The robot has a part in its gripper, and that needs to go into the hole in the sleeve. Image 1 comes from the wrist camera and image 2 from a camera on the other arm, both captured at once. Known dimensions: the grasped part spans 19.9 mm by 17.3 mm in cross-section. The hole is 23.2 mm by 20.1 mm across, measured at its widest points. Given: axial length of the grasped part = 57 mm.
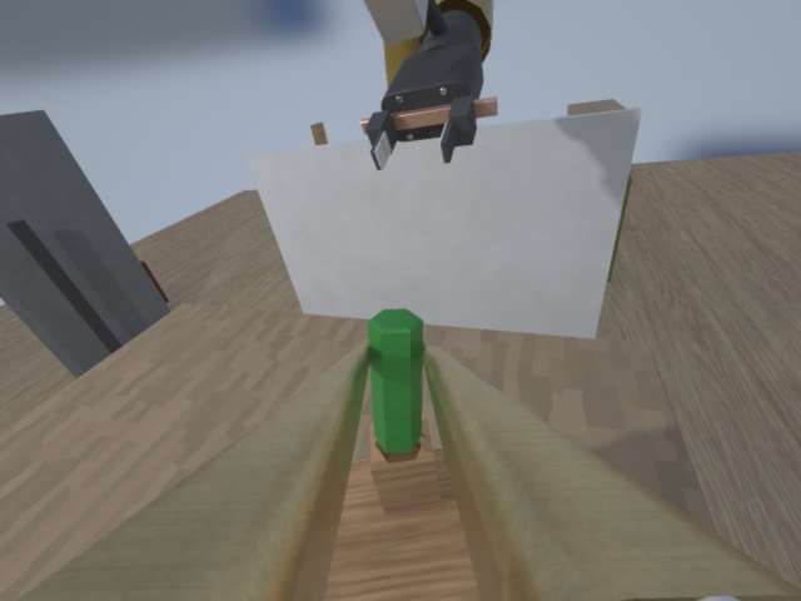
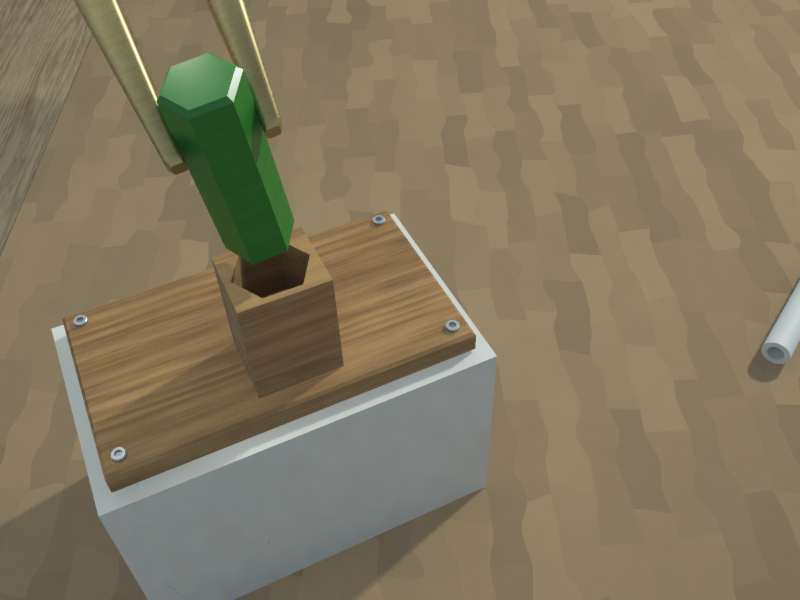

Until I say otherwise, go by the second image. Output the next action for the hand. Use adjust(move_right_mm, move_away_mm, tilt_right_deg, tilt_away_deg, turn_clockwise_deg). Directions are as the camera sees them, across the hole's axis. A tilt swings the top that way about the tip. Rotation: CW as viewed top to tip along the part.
adjust(0.8, -4.2, 6, 10, -3)
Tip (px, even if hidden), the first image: (398, 437)
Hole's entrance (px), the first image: (400, 440)
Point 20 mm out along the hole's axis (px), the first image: (393, 411)
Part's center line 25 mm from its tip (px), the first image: (397, 390)
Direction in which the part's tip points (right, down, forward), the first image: [0.02, 0.91, 0.41]
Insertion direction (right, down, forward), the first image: [0.15, 0.83, 0.54]
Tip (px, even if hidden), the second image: (261, 236)
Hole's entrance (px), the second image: (270, 268)
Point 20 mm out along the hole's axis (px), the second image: (259, 213)
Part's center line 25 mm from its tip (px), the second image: (237, 177)
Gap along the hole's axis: 8.2 mm
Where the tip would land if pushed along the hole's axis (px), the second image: (265, 258)
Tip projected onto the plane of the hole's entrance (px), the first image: (400, 449)
